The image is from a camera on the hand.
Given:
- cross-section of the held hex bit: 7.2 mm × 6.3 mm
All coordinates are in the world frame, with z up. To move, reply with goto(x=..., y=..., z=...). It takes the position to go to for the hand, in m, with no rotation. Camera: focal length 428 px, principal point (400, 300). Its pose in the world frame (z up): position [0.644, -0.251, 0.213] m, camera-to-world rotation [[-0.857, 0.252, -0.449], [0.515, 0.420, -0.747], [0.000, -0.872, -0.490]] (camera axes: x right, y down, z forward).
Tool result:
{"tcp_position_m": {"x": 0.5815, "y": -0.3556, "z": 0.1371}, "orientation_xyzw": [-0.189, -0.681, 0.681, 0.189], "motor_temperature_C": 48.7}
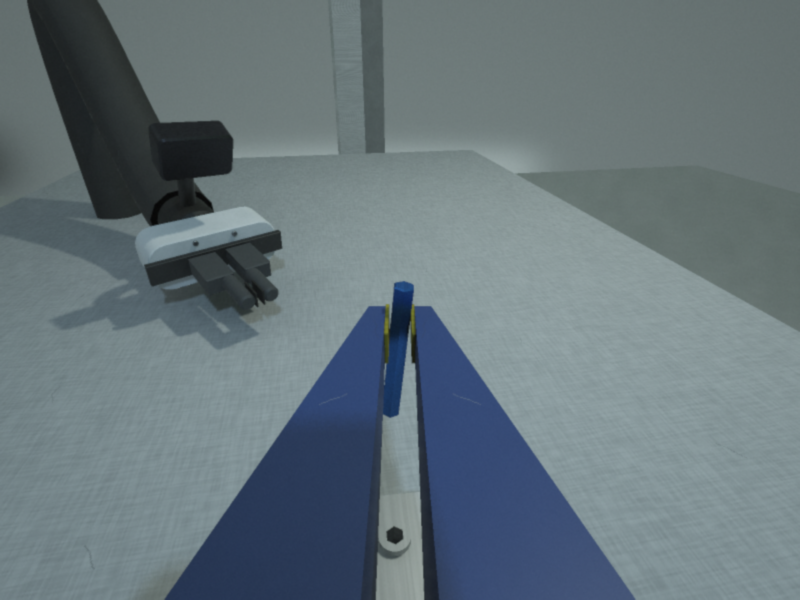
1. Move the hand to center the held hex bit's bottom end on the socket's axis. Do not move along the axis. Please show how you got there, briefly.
Now at {"x": 0.5815, "y": -0.3556, "z": 0.1371}
Move by {"x": 0.0064, "y": 0.0137, "z": 0.0000}
x: 0.5815 + 0.0064 = 0.5879
y: -0.3556 + 0.0137 = -0.3419
z: 0.1371 + 0.0000 = 0.1371
Answer: goto(x=0.5879, y=-0.3419, z=0.1371)
